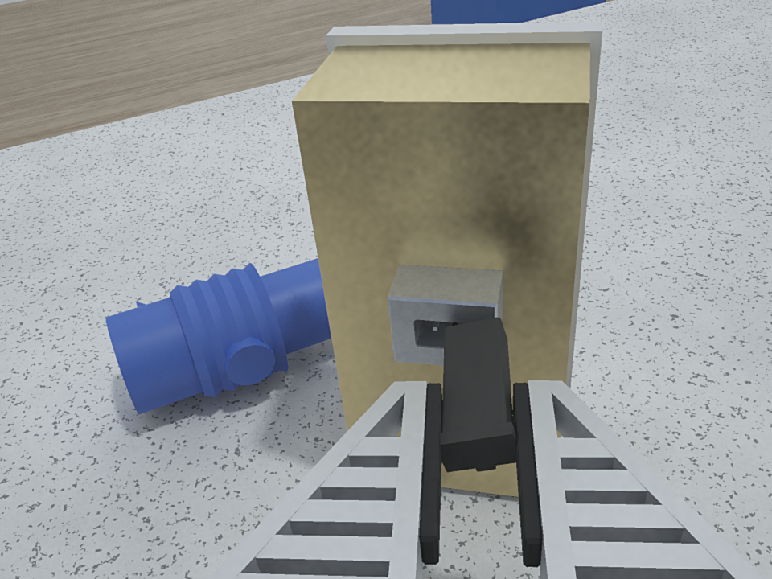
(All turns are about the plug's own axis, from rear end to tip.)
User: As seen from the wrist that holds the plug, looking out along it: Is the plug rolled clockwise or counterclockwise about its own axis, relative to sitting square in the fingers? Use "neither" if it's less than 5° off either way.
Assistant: counterclockwise
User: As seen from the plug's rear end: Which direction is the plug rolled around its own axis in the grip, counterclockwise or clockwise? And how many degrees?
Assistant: 14° counterclockwise
